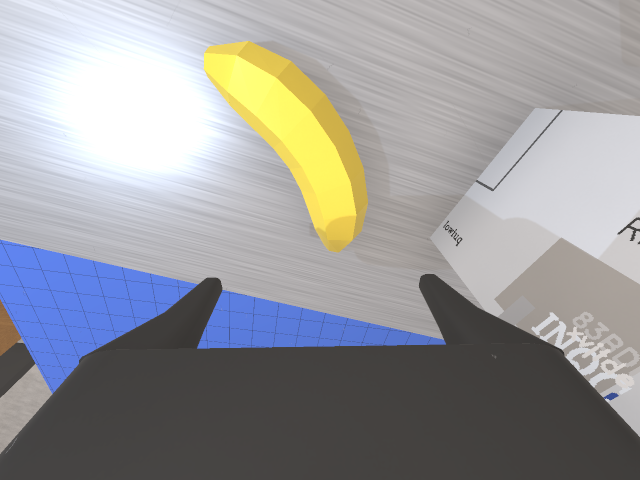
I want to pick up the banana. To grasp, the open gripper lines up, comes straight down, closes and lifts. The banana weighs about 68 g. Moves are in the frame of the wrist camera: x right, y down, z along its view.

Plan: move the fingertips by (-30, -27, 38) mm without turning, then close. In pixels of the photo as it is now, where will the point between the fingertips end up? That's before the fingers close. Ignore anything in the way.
(268, 225)

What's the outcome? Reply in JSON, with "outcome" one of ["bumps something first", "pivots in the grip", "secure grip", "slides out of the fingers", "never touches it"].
{"outcome": "bumps something first"}
